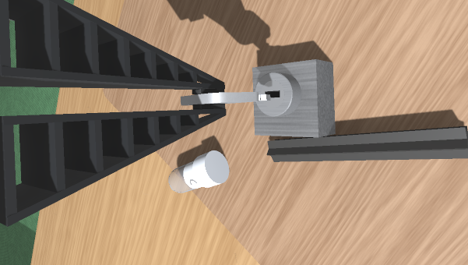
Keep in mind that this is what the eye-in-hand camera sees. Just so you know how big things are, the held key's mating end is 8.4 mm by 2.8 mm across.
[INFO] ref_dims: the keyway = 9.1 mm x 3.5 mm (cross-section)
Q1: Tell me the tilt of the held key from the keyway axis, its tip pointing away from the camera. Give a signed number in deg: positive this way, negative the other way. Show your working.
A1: If it were straight, the held key would be seen about 33° from end-on
It's seen about 40° from end-on
Its back end leans 40 - 33 = 7° away from the camera, so its tip points toward the camera
Answer: -7
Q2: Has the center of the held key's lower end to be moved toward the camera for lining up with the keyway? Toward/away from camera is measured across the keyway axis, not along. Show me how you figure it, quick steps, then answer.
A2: Tip at [268, 97], keyway at [272, 94]
Gap along the axis ≈ 11.6 mm
Pushed straight in, it lands at [280, 97]
Its miss has a component of 8.6 px toward the camera
Scale that way ≈ 1.67 px/mm
Offset = 8.6 / 1.67 = 5.1 mm
Answer: no
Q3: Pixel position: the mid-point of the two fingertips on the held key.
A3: [221, 99]
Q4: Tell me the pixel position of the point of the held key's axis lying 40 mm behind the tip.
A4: [204, 99]
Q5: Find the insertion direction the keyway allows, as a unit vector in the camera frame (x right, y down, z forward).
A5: [0.66, -0.03, 0.75]
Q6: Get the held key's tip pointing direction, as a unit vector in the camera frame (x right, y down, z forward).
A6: [0.74, -0.04, 0.67]
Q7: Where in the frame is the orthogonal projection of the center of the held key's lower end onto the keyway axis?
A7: [259, 94]
